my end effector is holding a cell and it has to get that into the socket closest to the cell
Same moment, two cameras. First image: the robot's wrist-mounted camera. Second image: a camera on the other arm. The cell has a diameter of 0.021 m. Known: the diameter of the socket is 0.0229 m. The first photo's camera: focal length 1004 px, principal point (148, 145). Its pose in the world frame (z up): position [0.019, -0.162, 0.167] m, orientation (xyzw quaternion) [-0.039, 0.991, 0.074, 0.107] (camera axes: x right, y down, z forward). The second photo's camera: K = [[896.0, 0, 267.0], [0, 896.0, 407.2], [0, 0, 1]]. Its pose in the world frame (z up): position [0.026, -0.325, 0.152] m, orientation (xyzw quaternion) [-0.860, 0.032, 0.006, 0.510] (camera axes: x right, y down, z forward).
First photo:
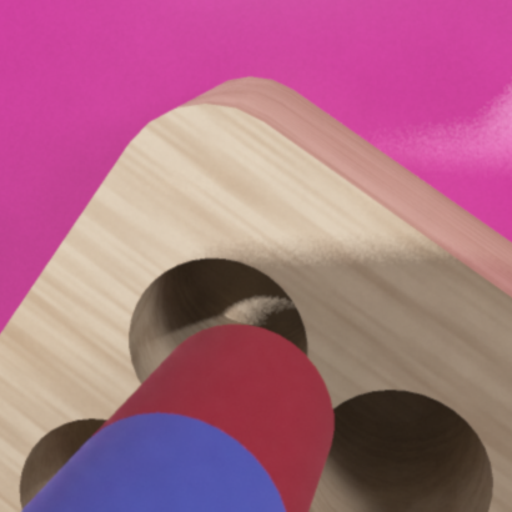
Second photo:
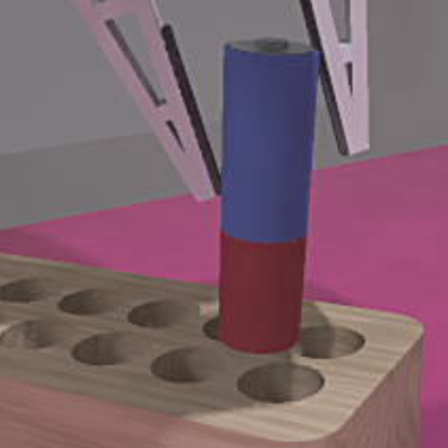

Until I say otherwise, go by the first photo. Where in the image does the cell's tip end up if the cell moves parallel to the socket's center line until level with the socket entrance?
(254, 375)
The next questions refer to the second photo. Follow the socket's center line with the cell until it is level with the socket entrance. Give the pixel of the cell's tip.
(261, 377)
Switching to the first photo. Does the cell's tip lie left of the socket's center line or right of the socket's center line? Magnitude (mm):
Right, 5.7 mm
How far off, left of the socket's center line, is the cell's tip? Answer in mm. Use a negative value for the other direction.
-5.7
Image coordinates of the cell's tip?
(242, 412)
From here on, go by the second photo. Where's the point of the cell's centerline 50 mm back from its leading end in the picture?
(267, 139)
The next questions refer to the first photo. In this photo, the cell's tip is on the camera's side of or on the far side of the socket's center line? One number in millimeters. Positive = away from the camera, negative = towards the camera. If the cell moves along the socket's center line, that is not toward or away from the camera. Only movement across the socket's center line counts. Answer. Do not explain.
1.7
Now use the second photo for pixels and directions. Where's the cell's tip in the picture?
(259, 336)
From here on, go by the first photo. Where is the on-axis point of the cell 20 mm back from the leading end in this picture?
(197, 486)
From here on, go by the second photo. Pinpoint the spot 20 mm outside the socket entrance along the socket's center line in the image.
(278, 310)
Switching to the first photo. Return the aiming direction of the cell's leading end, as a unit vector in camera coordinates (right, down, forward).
[0.30, -0.10, 0.95]
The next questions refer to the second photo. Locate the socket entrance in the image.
(280, 382)
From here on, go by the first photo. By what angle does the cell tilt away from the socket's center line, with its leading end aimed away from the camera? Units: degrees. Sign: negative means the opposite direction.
0
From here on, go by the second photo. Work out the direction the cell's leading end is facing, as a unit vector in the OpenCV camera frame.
[-0.05, 0.86, 0.50]
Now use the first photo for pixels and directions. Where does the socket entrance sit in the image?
(216, 346)
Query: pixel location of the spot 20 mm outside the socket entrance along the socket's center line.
(187, 408)
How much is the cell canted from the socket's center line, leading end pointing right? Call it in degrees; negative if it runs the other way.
5
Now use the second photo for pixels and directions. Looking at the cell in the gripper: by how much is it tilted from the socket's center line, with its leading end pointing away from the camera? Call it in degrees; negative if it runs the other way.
2
